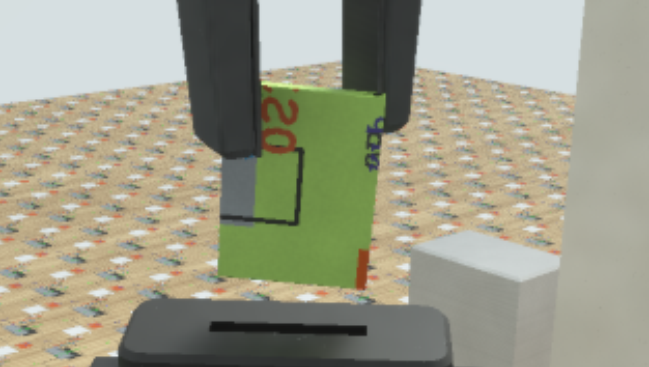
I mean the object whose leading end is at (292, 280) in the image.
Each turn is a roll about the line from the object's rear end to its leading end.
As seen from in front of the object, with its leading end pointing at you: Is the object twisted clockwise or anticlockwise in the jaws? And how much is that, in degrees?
32° anticlockwise
